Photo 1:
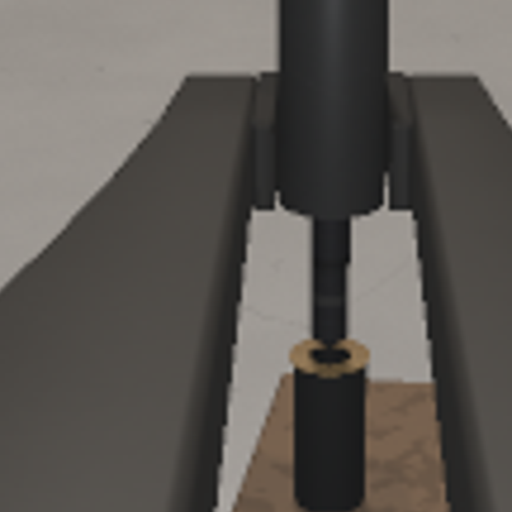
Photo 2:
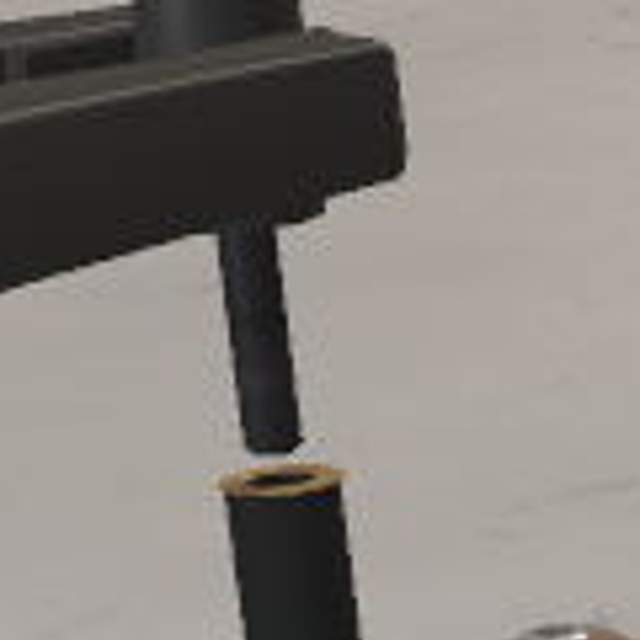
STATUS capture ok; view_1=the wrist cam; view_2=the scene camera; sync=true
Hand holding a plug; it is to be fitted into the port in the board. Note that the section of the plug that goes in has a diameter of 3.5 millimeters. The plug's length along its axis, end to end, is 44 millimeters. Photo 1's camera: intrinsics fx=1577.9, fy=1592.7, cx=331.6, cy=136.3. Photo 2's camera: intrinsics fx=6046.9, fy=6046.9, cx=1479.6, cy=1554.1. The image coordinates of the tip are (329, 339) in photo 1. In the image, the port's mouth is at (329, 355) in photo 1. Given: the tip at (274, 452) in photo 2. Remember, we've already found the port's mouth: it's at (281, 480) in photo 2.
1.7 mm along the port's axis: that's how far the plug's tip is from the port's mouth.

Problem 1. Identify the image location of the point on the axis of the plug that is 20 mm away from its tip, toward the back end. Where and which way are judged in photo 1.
(331, 135)
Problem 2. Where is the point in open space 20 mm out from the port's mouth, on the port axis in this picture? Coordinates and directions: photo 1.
(329, 153)
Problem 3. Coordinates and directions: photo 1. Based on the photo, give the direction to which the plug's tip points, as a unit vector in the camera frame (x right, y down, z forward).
[-0.01, 0.94, 0.34]
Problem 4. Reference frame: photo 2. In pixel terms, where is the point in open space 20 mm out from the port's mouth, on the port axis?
(235, 141)
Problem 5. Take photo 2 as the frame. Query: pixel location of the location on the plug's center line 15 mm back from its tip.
(241, 199)
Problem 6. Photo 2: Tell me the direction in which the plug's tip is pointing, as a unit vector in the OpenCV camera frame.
[0.05, 0.91, 0.41]
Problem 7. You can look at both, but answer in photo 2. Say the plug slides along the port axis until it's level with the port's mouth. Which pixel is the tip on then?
(278, 481)
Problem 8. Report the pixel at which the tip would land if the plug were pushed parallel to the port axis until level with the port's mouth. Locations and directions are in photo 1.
(329, 356)
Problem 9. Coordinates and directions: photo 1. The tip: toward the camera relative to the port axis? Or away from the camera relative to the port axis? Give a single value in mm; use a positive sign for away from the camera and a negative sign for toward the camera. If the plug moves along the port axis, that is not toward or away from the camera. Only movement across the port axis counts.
0
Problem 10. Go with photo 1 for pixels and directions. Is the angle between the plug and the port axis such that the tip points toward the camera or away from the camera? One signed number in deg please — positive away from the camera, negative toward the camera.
0.0
